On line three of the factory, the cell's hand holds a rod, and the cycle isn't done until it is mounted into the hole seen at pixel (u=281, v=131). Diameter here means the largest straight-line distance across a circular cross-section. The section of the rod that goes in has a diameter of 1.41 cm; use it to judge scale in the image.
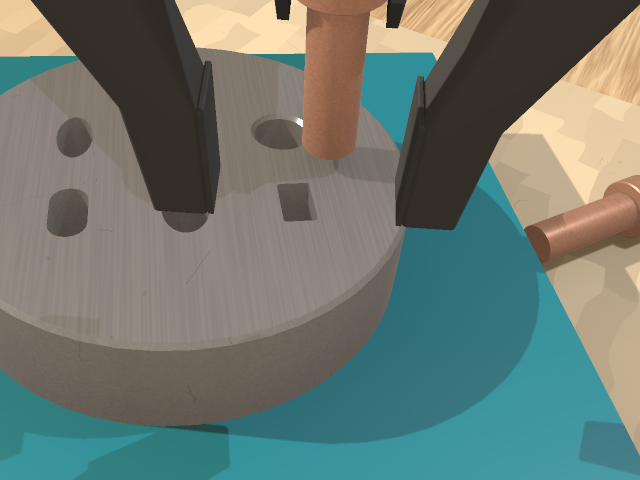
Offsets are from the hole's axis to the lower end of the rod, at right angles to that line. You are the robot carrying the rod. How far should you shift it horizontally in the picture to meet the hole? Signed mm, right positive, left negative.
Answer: -13.0 mm
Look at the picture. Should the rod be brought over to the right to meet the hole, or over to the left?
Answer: left
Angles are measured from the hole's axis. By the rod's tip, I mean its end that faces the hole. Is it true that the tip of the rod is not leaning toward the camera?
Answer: Yes
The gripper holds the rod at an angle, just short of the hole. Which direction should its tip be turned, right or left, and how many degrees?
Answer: Left, 2.2 degrees
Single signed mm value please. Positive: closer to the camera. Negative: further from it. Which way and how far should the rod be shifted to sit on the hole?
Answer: -11.2
